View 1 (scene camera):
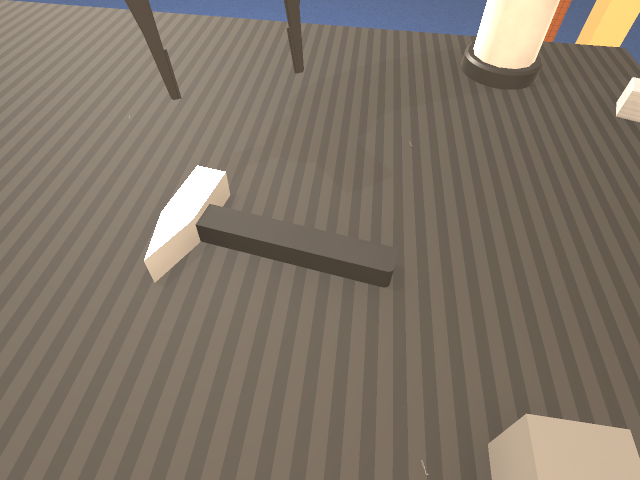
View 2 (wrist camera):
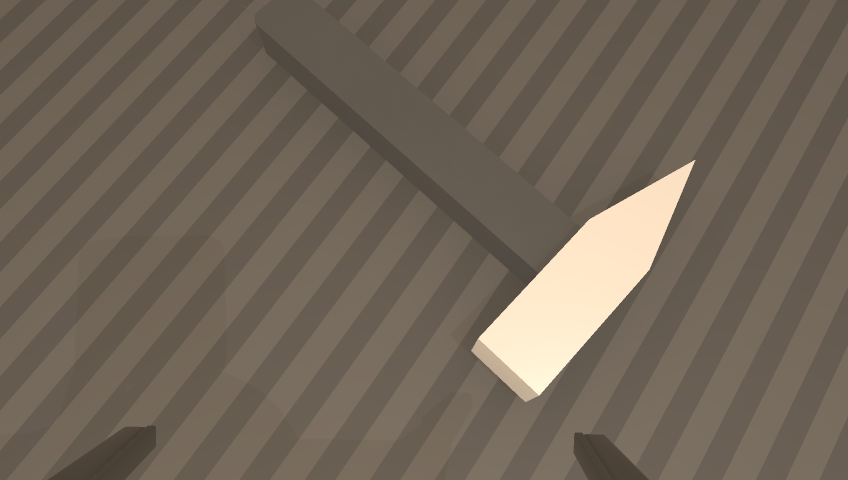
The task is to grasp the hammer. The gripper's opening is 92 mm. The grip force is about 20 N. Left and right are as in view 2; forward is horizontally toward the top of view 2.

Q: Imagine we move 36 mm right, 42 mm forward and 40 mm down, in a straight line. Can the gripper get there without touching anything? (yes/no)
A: yes
